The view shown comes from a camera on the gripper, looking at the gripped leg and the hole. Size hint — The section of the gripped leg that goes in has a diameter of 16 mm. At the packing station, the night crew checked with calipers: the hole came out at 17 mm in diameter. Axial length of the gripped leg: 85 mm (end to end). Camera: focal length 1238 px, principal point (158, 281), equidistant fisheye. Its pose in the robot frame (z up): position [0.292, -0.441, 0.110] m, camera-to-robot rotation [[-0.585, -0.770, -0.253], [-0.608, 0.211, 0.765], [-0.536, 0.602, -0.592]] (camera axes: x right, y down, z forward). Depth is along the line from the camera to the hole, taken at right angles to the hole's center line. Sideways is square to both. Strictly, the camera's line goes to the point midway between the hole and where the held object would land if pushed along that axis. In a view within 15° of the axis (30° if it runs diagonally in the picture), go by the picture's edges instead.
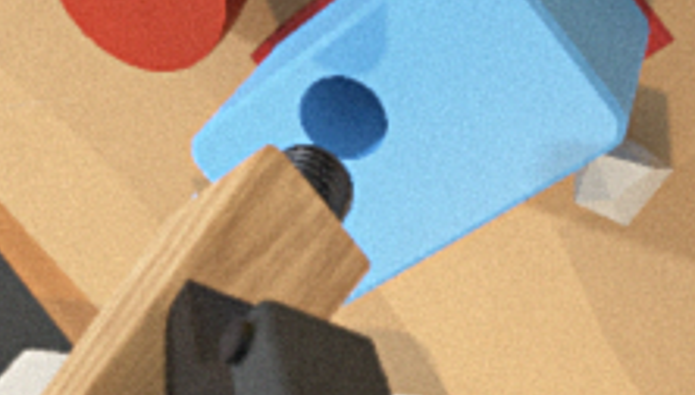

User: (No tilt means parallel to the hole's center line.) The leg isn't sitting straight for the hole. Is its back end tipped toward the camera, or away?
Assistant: Toward
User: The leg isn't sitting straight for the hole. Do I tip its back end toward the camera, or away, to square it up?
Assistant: Away
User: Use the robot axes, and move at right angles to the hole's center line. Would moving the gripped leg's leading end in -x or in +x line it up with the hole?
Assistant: +x
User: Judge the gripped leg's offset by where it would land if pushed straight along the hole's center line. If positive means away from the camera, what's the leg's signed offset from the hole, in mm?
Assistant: +1.5 mm
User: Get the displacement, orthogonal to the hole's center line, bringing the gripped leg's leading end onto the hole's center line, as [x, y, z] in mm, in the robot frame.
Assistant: [2.6, -0.4, -0.2]
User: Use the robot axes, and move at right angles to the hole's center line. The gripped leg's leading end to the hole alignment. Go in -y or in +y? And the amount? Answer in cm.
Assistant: -y, 0.04 cm
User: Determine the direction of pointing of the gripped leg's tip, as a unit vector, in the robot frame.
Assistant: [-0.07, 0.25, -0.97]
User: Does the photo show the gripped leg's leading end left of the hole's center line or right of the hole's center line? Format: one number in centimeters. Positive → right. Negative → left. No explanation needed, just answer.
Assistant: 0.22
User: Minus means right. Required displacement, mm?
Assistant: 2.2 mm
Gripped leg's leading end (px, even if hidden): (311, 185)
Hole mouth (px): (342, 118)
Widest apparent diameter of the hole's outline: 93 px
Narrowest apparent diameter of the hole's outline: 79 px
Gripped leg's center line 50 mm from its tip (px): (195, 336)
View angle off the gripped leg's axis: 31°
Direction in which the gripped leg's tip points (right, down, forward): [0.41, -0.47, 0.78]
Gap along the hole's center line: 2.08 cm
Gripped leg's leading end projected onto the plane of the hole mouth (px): (348, 131)
